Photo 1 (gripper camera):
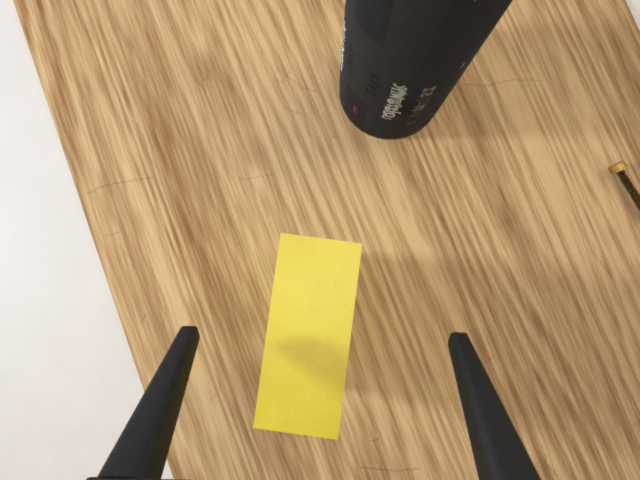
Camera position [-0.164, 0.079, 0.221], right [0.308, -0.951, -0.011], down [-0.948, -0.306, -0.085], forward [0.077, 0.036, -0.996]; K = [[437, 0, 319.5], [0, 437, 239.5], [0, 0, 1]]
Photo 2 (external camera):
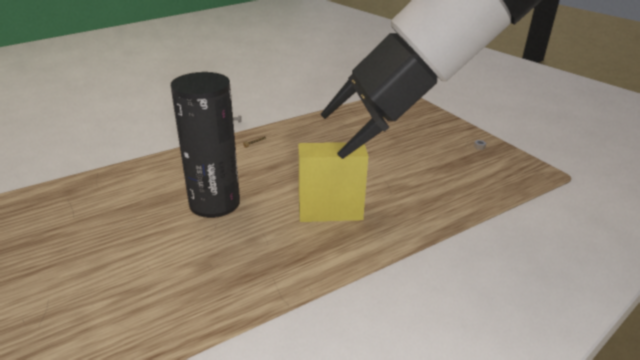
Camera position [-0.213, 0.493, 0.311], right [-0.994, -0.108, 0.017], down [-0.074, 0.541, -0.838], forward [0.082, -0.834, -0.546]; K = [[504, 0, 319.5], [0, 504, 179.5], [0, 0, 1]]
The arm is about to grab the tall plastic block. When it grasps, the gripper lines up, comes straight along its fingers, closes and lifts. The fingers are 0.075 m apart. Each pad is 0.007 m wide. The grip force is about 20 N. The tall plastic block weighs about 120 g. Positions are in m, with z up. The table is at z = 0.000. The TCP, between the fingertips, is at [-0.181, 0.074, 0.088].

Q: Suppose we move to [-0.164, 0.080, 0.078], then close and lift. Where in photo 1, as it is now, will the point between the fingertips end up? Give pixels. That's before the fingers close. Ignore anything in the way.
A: [323, 275]

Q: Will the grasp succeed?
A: No.

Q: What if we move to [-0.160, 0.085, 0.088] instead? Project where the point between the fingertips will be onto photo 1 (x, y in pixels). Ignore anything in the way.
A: [308, 258]

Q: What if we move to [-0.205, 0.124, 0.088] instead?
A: [139, 359]

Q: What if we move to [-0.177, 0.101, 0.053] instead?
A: [260, 292]

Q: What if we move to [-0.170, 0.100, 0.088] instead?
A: [252, 274]

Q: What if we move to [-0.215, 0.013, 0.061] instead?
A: [459, 474]

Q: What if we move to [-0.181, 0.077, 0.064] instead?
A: [316, 324]

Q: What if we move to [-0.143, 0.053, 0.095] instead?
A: [431, 234]
